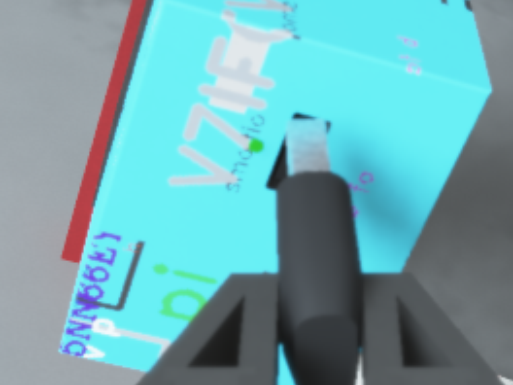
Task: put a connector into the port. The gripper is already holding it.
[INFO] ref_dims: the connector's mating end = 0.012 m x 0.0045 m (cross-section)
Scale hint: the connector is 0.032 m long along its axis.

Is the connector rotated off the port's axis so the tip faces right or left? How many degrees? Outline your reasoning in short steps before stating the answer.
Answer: Tip at (306, 159)
30 mm back along its center line: (324, 347)
If it were straight, that would be at (306, 344)
The difference has a component of 19.0 px right
At about 10.28 px/mm, that's 19.0 / 10.28 = 1.8 mm
Its rear end leans asin(1.8 / 30) = 3° that way, so its tip points left
=> Left, 3°
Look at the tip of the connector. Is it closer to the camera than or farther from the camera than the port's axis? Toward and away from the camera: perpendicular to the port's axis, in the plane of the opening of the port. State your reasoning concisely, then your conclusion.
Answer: Tip at (306, 159), port at (297, 155)
Gap along the axis ≈ 5.1 mm
Pushed straight in, it lands at (306, 134)
Its miss has a component of 21.8 px closer to the camera
Scale that way ≈ 6.55 px/mm
Offset = 21.8 / 6.55 = 3.3 mm
=> Closer
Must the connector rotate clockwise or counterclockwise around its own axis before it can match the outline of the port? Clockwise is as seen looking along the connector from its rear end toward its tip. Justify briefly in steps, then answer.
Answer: Across its tip, its midline runs from (287, 159) to (325, 158)
Matched to the port, that would run from (288, 155) to (324, 163)
So it's rolled about 19° counterclockwise
=> Clockwise
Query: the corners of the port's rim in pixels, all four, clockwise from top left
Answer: (293, 110), (333, 121), (301, 198), (263, 188)
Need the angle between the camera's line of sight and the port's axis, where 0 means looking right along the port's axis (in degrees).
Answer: 37°
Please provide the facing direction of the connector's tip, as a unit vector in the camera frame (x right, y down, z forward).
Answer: [-0.07, -0.57, 0.82]
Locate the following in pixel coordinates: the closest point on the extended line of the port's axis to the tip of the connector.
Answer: (297, 181)
